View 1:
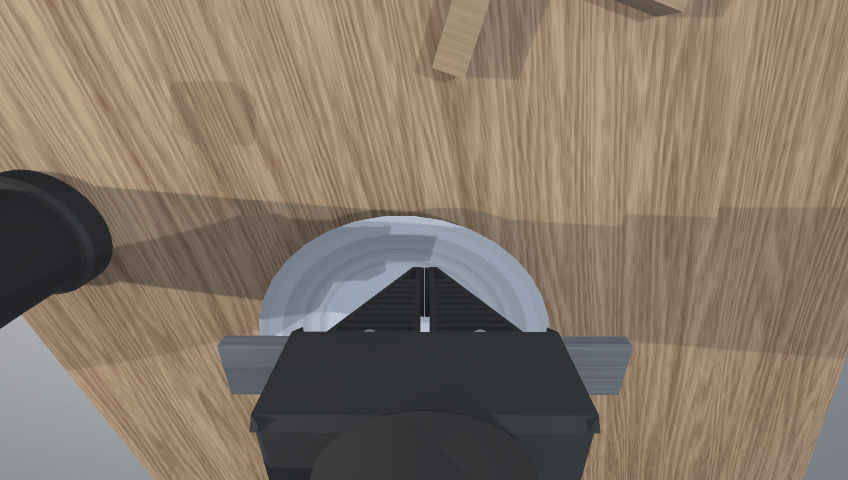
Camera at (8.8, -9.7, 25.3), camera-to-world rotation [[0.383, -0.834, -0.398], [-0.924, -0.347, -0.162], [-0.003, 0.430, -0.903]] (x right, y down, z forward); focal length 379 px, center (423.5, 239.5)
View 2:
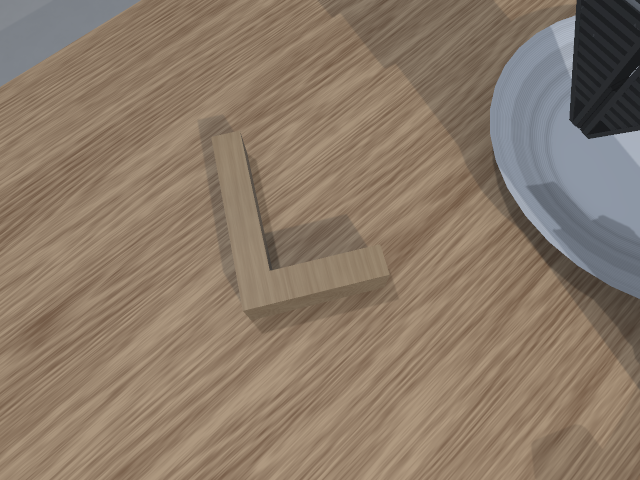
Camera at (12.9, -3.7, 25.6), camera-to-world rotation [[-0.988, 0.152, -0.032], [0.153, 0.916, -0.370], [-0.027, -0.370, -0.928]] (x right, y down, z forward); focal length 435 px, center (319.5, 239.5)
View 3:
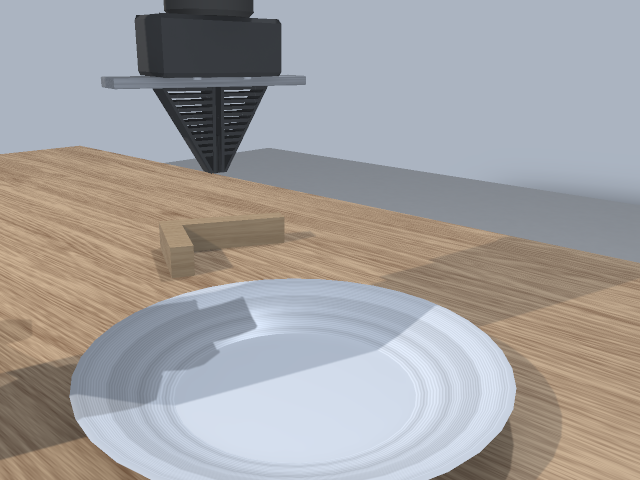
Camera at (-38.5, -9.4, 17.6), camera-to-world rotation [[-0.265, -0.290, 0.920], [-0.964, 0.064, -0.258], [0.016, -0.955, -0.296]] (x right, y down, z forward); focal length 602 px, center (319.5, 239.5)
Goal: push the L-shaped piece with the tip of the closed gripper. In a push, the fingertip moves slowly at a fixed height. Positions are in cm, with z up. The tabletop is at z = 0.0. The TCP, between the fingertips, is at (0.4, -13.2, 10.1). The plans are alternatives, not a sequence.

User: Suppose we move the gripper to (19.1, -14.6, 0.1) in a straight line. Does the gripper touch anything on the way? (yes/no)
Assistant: yes

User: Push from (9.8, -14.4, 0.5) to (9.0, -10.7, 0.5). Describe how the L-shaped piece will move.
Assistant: It slides, and turns clockwise by about 20° (seen from above).

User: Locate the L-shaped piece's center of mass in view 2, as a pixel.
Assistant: (274, 241)

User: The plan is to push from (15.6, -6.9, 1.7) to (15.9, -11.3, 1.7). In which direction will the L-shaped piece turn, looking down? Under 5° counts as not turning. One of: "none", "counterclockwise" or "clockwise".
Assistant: clockwise

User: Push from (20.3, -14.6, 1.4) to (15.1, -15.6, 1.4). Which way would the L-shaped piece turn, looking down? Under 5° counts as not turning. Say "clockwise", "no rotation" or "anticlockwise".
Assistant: clockwise

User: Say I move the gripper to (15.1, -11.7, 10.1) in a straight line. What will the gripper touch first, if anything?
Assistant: Nothing

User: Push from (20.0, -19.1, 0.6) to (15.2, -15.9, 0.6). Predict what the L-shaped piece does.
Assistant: It slides, and turns clockwise by about 20° (seen from above).

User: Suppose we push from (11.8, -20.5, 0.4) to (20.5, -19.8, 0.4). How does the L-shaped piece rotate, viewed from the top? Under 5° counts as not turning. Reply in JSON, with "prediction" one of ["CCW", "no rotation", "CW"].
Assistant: {"prediction": "CCW"}

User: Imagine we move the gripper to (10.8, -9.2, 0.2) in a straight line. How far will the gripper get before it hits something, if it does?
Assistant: About 11.4 cm

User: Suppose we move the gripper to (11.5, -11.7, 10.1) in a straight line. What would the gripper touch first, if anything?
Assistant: Nothing
